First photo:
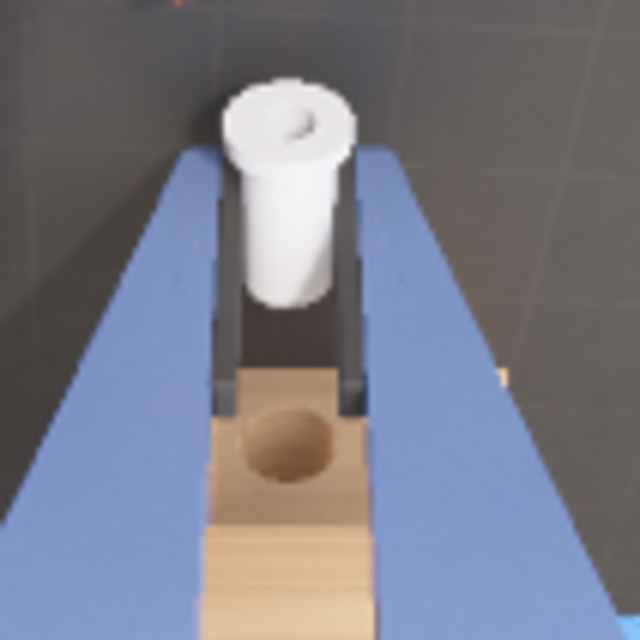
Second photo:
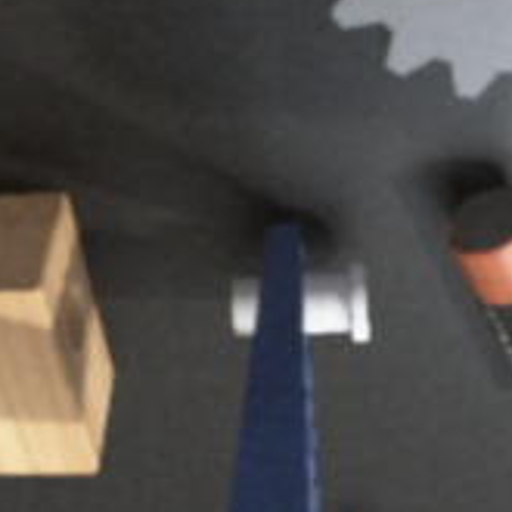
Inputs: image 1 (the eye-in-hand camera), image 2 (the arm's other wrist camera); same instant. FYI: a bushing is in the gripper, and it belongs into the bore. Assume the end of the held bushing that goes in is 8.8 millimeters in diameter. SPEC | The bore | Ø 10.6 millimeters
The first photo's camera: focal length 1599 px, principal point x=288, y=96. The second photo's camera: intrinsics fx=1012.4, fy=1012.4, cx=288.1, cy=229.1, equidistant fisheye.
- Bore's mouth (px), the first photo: x=288, y=442
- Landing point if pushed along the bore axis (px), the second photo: x=76, y=313
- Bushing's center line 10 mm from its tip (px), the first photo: x=288, y=200
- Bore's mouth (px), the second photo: x=75, y=317
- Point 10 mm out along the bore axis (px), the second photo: x=138, y=314
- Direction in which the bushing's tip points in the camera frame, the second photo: [-1.00, 0.05, 0.04]
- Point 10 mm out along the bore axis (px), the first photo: x=288, y=381
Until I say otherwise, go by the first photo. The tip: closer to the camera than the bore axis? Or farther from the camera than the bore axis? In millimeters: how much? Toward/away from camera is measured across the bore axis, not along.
0.8 mm farther
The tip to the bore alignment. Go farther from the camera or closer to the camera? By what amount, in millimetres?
0.8 mm closer
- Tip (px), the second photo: x=235, y=306
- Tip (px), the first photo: x=288, y=274
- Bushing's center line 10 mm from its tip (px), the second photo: x=301, y=303
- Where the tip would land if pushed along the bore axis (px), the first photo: x=288, y=437
